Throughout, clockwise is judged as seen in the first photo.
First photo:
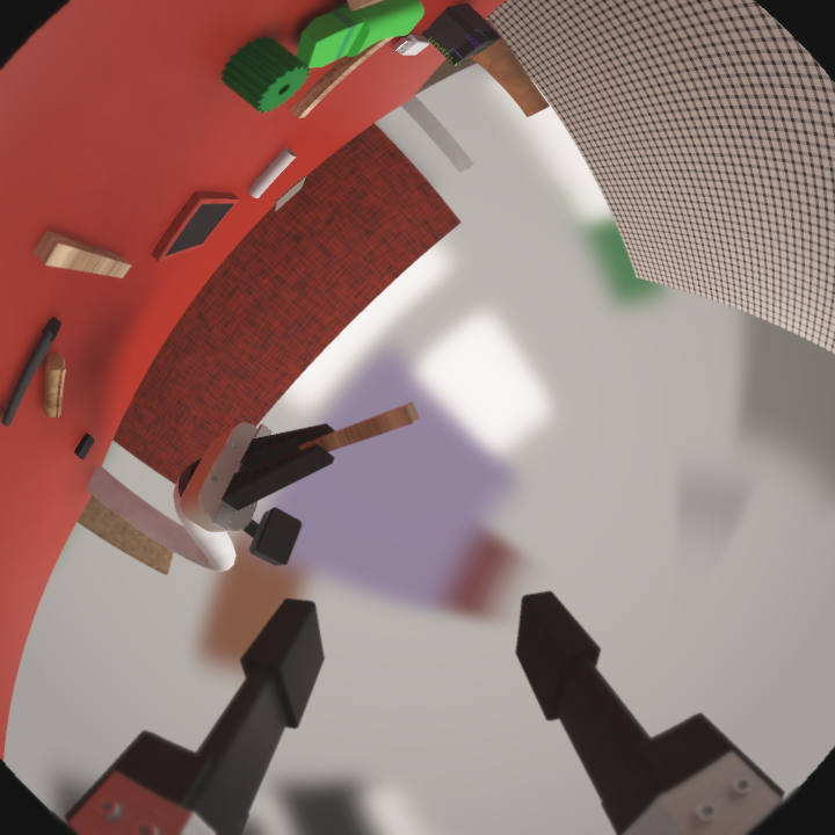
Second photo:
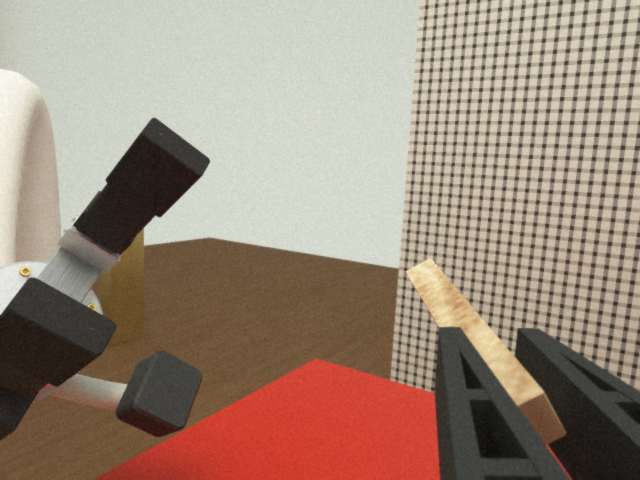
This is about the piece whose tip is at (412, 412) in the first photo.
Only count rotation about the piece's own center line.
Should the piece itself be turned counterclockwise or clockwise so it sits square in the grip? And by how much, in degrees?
Counterclockwise, 32 degrees
